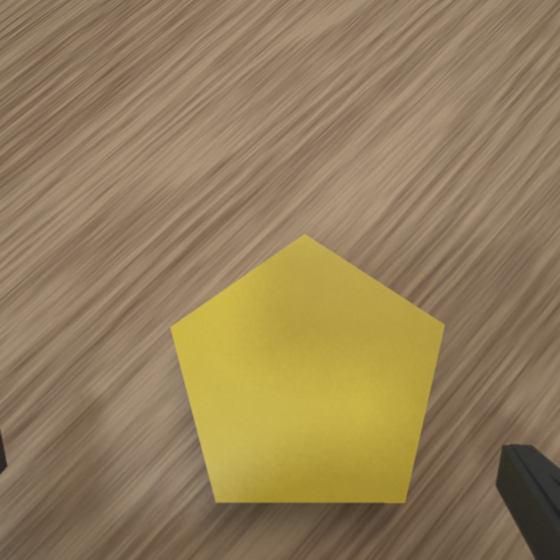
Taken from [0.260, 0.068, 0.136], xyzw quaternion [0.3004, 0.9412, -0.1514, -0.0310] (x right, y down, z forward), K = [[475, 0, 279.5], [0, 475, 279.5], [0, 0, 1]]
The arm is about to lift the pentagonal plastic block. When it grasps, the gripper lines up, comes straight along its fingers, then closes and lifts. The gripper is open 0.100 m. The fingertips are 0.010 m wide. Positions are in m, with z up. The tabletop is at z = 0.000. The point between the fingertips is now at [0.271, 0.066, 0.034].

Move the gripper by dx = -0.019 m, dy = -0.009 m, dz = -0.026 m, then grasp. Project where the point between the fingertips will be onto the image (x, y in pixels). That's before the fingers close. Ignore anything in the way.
[295, 377]

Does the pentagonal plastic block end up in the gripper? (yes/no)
yes

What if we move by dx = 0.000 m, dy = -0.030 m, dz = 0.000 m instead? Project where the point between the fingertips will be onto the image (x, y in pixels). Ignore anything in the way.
[170, 335]

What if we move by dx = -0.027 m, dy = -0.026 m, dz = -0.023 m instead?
[283, 305]

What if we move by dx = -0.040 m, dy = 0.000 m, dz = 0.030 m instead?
[441, 305]
